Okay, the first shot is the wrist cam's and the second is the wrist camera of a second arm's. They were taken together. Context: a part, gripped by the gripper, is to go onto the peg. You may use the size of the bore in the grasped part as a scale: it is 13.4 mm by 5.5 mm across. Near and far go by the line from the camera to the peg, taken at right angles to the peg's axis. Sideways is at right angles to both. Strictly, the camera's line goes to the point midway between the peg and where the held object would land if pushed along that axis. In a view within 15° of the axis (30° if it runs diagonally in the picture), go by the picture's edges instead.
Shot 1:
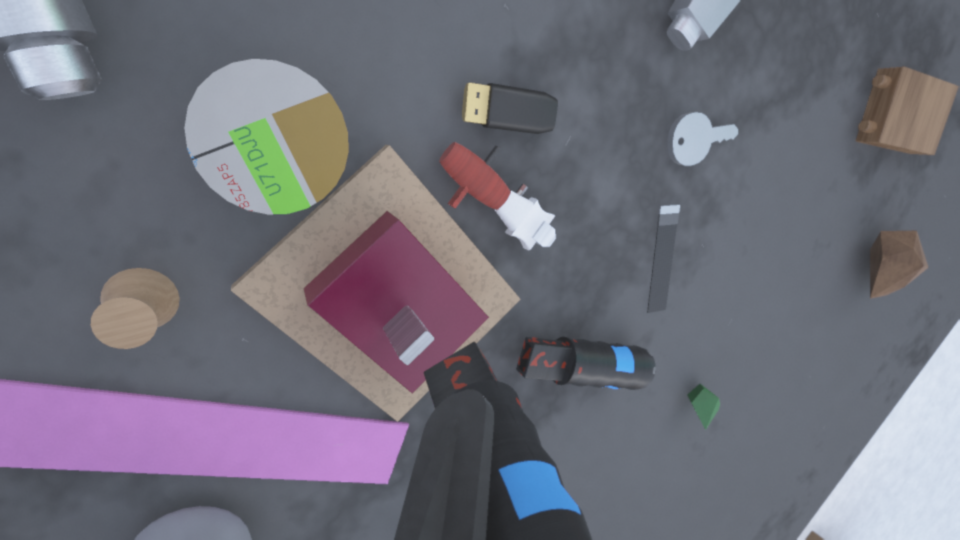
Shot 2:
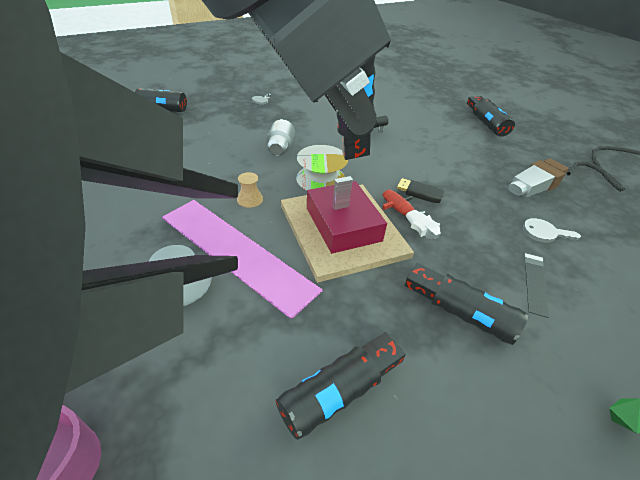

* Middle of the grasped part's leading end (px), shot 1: (455, 366)
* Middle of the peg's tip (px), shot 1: (416, 348)
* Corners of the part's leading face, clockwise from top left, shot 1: (422, 371), (474, 340), (487, 361), (437, 391)
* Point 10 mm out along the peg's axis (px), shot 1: (425, 361)
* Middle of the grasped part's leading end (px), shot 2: (356, 153)
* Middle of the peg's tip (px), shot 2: (343, 179)
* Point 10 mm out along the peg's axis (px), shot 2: (345, 167)
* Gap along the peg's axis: 20.6 mm
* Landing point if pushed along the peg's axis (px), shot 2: (352, 179)
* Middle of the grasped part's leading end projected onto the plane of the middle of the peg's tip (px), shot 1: (433, 337)

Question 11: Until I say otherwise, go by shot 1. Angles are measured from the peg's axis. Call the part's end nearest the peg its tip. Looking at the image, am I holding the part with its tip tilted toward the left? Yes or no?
No

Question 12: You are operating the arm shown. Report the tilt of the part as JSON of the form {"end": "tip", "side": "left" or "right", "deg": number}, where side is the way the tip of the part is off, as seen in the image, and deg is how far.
{"end": "tip", "side": "right", "deg": 9}

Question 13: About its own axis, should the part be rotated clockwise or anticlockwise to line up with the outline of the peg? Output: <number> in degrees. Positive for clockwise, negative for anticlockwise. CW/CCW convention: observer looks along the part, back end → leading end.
-10

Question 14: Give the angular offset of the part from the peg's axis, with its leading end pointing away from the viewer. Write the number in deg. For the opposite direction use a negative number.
-6

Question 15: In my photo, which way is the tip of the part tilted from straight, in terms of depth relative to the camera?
Toward the camera

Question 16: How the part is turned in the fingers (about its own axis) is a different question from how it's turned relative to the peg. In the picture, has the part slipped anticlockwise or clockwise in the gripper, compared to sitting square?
clockwise

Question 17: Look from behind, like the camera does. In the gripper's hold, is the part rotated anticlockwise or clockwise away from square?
It's rotated clockwise by 8 degrees.

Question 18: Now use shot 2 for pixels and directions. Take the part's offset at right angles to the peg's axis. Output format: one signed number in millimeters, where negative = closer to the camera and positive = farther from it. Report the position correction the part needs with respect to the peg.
-1.4

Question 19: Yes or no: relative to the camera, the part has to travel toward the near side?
Yes
